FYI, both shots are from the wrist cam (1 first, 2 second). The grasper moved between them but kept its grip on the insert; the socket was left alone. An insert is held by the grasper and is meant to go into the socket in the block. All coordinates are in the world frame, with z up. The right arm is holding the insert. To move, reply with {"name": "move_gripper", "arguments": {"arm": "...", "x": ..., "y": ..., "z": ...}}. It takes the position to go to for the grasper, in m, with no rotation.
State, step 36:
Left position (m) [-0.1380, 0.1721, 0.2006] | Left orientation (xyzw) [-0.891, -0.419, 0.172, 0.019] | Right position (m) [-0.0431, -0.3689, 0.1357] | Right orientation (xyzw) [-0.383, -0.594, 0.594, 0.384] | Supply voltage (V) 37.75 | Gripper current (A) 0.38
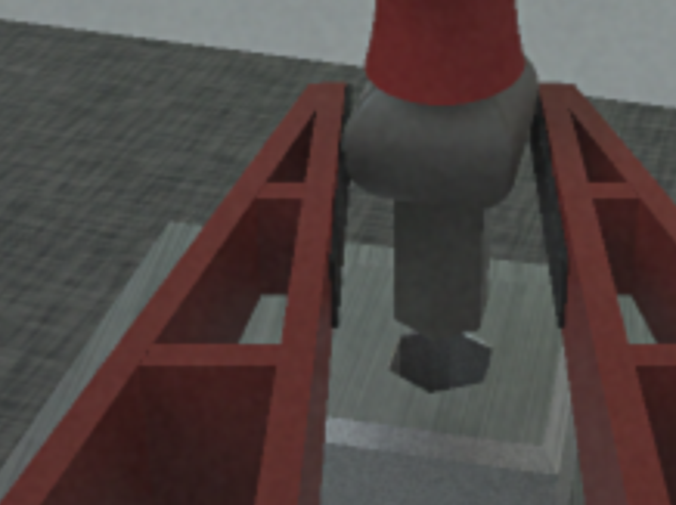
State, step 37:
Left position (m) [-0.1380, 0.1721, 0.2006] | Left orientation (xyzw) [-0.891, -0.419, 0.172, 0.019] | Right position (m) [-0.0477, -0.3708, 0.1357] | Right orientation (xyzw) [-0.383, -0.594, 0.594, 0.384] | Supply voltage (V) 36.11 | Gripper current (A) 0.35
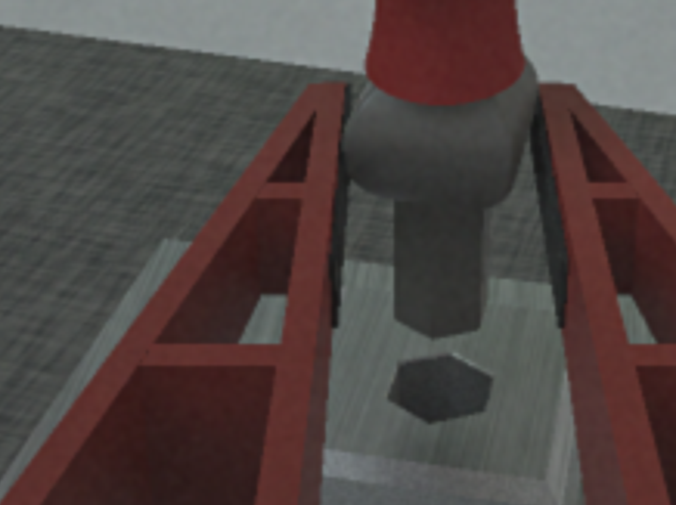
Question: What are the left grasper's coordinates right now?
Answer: [-0.1380, 0.1721, 0.2006]
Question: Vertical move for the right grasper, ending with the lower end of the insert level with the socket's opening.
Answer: {"name": "move_gripper", "arguments": {"arm": "right", "x": -0.0477, "y": -0.3708, "z": 0.1259}}
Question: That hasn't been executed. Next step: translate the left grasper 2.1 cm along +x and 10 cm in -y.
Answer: {"name": "move_gripper", "arguments": {"arm": "left", "x": -0.1170, "y": 0.0721, "z": 0.2006}}
